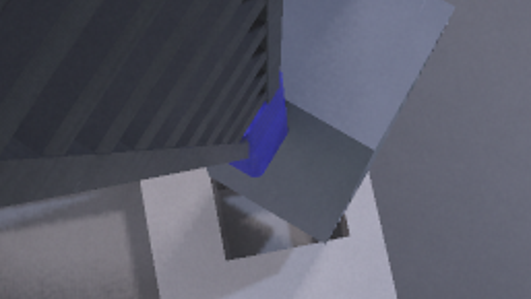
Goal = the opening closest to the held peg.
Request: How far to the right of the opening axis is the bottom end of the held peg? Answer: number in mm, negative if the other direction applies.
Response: 3.6
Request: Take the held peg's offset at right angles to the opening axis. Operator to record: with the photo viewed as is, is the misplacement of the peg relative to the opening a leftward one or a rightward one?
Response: Rightward
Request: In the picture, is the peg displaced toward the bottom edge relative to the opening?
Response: No
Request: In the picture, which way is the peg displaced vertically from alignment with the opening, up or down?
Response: Up
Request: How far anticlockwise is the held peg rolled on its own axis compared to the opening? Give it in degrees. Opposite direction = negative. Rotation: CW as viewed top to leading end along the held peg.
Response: -42.0
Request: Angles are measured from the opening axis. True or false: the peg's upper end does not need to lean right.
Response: true
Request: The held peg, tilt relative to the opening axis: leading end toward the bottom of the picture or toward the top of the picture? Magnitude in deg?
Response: 0.8 degrees down
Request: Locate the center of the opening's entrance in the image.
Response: (279, 205)
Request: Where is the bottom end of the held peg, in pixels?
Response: (291, 169)
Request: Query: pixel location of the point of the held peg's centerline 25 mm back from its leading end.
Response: (293, 147)
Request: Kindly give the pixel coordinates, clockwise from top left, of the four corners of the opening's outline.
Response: (209, 174), (331, 150), (350, 236), (225, 260)
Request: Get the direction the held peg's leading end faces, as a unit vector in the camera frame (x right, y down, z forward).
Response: [-0.03, 0.33, 0.94]
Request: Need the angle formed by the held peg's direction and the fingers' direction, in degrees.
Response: 2.8
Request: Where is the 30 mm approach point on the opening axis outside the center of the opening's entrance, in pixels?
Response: (277, 187)
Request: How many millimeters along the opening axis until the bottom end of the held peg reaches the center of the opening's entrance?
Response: Can't tell exactly when looking along the axis: roughly 5 to 32 mm. A side view would settle it.
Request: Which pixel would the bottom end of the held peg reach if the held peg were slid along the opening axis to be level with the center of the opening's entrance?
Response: (291, 183)
